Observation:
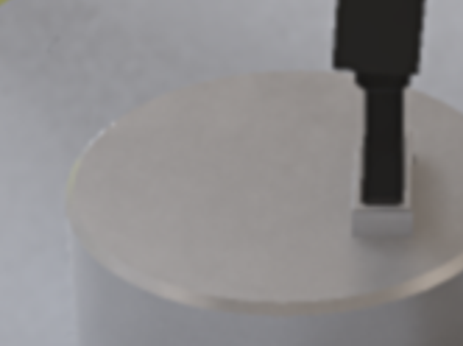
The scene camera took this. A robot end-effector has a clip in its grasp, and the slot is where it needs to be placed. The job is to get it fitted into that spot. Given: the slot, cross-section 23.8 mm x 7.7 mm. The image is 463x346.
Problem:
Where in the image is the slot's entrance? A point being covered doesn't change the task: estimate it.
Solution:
(383, 168)

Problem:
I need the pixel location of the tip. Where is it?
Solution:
(384, 166)

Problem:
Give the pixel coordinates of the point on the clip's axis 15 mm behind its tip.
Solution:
(384, 89)

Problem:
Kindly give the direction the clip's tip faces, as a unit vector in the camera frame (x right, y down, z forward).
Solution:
[-0.02, 0.83, 0.55]

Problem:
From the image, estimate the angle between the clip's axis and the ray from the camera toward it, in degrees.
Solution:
58°

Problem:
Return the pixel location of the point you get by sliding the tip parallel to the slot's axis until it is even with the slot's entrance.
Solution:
(384, 202)

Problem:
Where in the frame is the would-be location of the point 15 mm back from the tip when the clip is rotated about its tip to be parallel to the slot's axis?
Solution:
(384, 89)

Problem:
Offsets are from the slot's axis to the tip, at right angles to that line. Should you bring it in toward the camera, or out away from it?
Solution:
Out away from it

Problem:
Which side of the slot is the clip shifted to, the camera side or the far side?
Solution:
The camera side, 10.7 mm.

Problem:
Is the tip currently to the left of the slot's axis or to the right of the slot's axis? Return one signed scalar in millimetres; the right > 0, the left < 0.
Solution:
0.2
